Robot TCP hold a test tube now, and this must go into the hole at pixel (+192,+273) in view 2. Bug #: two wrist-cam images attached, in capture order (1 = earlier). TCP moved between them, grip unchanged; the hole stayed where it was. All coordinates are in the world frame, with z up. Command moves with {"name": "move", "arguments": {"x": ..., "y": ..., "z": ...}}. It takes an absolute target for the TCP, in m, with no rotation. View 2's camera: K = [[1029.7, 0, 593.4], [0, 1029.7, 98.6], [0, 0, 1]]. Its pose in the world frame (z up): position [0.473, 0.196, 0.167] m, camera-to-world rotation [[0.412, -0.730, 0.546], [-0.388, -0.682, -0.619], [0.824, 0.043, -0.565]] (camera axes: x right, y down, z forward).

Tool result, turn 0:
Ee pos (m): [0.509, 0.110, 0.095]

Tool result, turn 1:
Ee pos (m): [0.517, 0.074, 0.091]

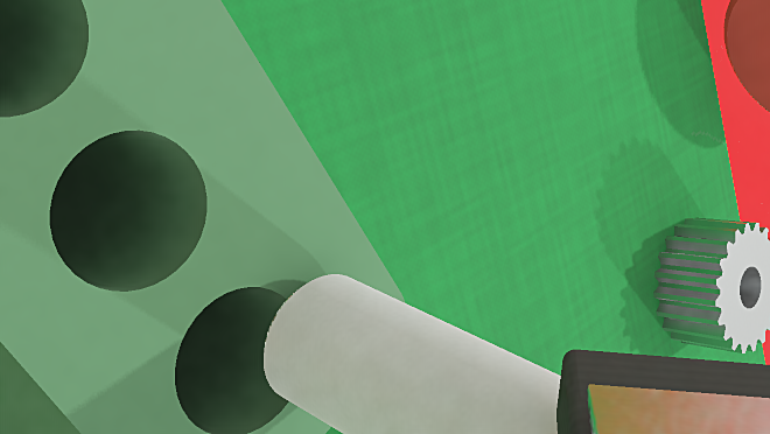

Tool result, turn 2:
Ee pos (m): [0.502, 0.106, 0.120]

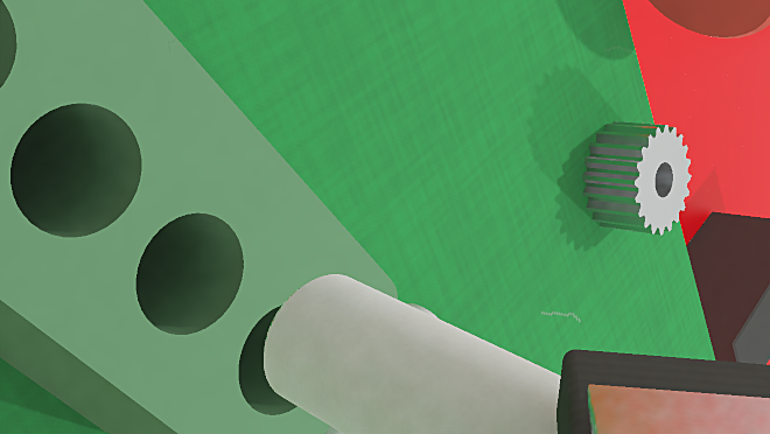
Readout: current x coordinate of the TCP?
0.502 m
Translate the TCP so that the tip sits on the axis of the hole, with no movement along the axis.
{"name": "move", "arguments": {"x": 0.506, "y": 0.105, "z": 0.120}}
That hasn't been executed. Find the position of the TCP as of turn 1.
[0.517, 0.074, 0.091]
